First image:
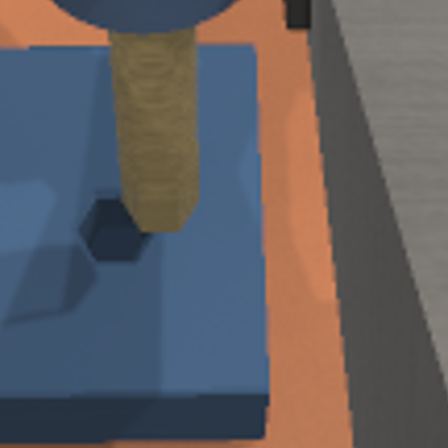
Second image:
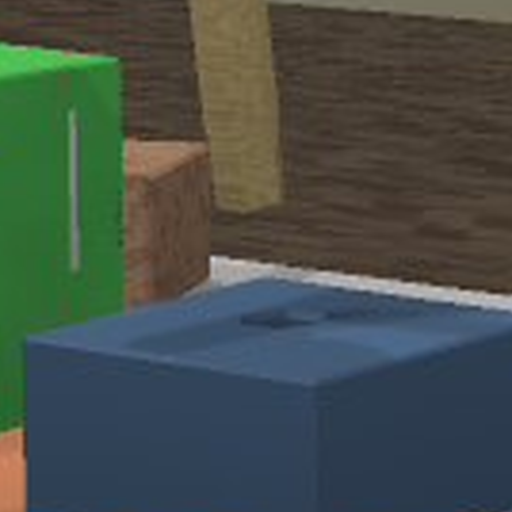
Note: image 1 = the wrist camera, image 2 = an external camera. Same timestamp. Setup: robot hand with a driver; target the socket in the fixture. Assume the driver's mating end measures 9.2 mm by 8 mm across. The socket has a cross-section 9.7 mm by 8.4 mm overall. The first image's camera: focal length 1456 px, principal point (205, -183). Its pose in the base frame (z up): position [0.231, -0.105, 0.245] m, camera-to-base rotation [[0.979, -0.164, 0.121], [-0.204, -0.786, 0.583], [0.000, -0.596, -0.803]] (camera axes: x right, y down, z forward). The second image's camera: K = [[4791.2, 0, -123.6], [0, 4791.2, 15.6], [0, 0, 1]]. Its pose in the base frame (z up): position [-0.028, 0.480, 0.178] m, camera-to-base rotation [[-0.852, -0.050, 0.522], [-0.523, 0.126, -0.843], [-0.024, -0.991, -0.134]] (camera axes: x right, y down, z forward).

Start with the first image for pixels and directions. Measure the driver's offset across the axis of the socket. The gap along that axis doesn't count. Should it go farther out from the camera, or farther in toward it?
Farther out from the camera, 3 mm.

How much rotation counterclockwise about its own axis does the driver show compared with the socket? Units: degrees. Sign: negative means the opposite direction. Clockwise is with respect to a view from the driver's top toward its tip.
-0.9

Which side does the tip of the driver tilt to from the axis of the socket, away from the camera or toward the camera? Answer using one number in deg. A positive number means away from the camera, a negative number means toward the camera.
-9.4

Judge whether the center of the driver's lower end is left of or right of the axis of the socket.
Right

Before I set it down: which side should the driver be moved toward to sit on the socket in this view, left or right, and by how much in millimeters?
Left, 6 millimeters
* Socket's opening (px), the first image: (114, 226)
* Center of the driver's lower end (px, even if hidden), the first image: (161, 204)
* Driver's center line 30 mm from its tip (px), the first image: (153, 53)
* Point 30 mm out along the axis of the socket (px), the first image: (100, 127)
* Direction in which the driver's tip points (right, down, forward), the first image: [0.01, 0.72, 0.70]
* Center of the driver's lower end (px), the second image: (251, 204)
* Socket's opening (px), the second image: (282, 318)
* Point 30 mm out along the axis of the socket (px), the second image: (279, 75)
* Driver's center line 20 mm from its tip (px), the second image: (233, 48)
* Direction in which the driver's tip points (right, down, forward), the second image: [0.13, 0.96, 0.25]
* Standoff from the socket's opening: 13 mm
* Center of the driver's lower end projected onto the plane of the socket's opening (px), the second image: (252, 309)
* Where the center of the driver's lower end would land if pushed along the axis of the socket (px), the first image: (163, 243)
